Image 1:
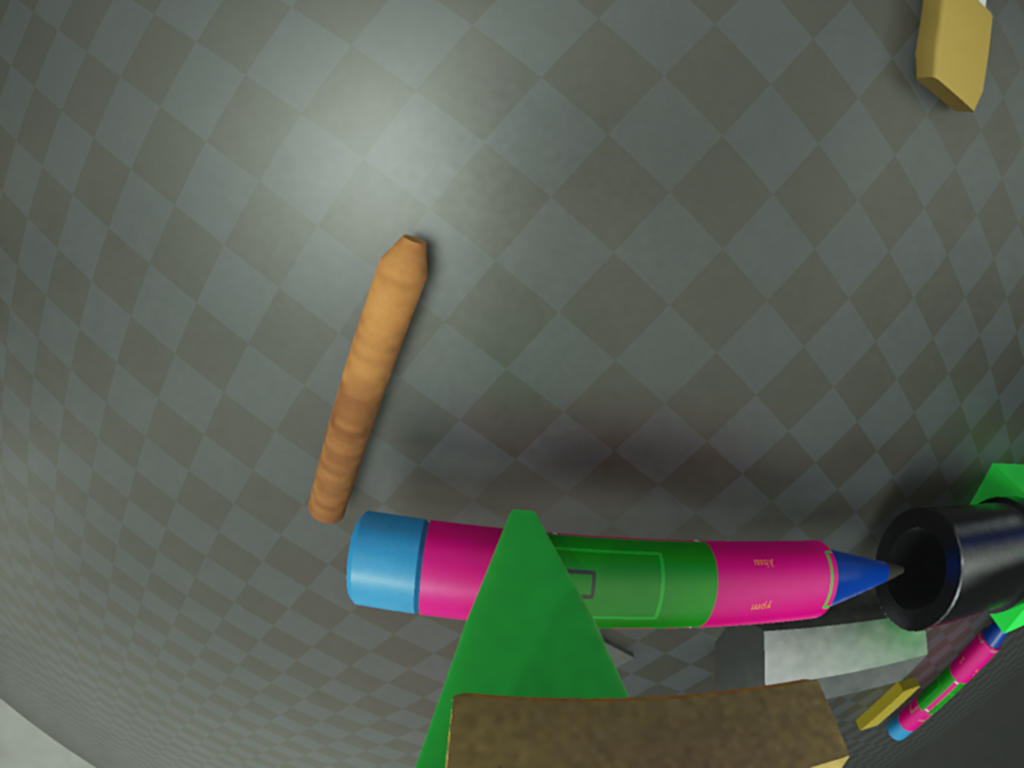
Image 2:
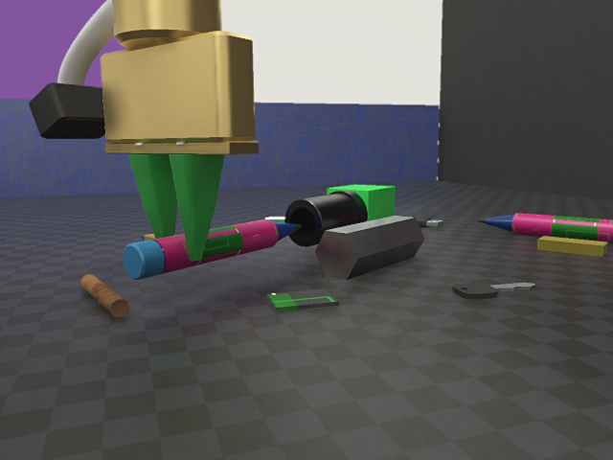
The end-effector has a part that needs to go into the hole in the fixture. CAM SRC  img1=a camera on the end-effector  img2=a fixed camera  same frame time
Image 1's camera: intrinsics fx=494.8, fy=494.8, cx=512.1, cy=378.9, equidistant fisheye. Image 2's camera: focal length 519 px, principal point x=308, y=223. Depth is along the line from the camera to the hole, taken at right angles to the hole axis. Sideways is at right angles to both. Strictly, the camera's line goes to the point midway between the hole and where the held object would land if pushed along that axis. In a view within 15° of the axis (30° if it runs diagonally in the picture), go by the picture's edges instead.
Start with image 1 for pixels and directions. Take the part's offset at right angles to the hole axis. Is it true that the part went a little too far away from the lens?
Yes
